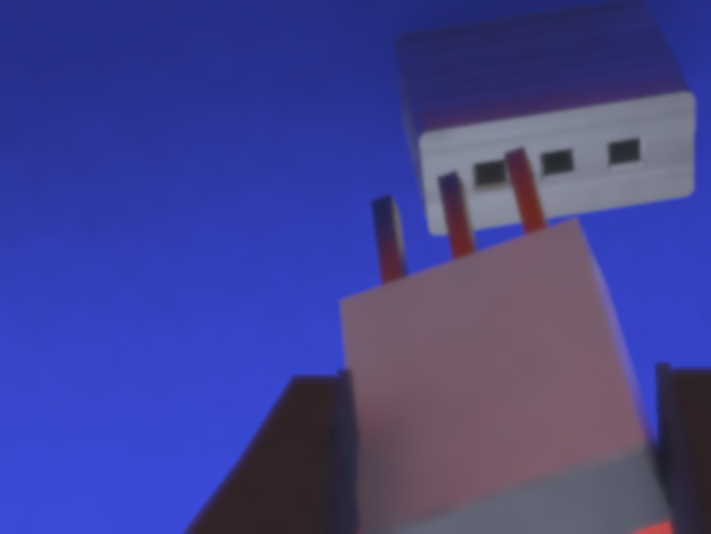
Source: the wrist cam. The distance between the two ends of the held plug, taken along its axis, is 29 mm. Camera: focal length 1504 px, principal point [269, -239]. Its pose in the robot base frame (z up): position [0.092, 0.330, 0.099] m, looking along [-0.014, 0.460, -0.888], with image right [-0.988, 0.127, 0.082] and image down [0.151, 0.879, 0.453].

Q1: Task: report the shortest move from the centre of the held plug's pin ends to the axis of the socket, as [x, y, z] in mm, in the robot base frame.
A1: [-8.6, 2.9, 0.0]
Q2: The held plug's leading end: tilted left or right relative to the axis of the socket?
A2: Right
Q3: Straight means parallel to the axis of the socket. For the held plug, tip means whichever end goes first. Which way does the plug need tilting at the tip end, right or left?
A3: Left
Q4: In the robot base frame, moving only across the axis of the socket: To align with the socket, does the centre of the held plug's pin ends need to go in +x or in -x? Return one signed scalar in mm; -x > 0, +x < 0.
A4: 9
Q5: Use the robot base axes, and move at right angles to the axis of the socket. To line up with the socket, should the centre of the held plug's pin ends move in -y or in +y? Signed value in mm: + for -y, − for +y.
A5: -3
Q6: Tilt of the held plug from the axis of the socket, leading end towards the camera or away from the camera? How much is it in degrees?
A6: Away, 5°
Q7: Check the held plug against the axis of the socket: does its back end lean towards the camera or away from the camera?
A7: Towards
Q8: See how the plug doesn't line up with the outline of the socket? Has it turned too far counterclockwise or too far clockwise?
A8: counterclockwise
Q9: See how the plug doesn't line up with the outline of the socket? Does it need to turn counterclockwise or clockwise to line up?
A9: clockwise
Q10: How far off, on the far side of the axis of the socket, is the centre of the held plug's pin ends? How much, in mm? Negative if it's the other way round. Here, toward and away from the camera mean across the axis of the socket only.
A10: -4
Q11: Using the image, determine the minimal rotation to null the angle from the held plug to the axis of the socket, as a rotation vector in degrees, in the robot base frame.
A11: [-4, -3, 0]
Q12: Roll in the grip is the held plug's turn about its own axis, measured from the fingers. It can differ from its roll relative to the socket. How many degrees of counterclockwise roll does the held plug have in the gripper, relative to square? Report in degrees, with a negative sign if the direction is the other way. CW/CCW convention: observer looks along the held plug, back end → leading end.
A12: 17
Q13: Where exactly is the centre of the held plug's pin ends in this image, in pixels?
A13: [450, 181]
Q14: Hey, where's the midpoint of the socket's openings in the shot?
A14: [559, 165]
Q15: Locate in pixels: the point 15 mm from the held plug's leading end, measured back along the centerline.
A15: [482, 338]
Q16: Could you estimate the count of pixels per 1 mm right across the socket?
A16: 13.5
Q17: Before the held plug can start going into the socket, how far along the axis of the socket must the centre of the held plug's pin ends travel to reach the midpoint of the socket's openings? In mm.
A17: 3 mm
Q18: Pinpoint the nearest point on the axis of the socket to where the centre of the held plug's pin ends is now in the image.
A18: [569, 193]
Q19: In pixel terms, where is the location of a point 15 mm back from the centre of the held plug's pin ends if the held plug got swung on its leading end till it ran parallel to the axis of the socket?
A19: [495, 349]
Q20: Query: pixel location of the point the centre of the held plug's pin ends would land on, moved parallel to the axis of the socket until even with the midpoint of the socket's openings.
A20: [442, 152]
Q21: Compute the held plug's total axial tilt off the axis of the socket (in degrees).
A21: 5°
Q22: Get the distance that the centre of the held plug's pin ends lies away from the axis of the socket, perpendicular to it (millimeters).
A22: 9 mm
